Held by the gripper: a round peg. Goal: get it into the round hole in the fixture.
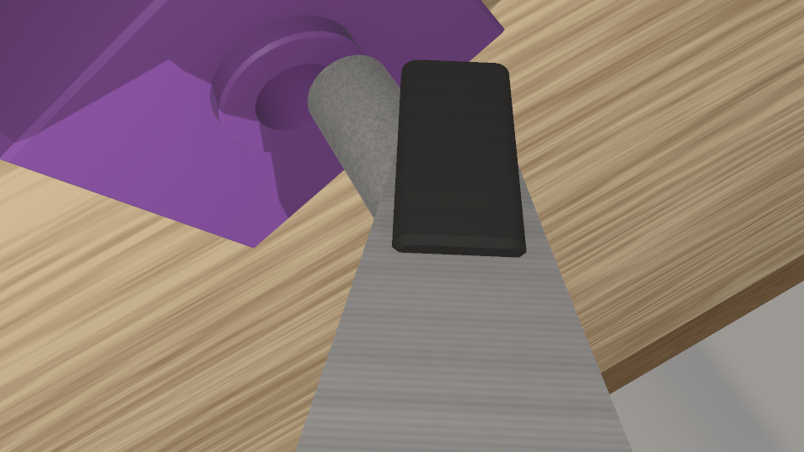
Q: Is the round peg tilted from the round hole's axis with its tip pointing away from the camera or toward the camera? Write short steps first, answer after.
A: If it were straight, the round peg would be seen about 51° from end-on
It's seen about 43° from end-on
Its tail end leans 51 - 43 = 8° toward the camera, so its tip points away from the camera
Answer: away
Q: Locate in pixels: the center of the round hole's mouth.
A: x=296, y=98
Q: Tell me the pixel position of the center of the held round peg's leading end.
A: x=348, y=92
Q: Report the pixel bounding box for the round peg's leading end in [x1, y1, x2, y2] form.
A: [307, 55, 388, 127]
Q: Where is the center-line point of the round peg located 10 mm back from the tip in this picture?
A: x=387, y=150
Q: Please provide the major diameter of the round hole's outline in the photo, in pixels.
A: 88 px
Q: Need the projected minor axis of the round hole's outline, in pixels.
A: 58 px
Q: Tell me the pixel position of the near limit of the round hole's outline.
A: x=280, y=72
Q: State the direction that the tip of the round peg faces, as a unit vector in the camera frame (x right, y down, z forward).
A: [-0.43, -0.67, 0.61]
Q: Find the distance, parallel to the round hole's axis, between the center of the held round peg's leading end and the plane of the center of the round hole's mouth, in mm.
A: 3.0 mm
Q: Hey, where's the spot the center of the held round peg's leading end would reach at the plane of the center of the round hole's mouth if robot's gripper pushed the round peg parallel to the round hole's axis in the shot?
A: x=337, y=74
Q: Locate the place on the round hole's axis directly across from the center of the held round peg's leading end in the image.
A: x=307, y=116
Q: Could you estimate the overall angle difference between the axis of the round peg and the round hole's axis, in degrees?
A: 8°
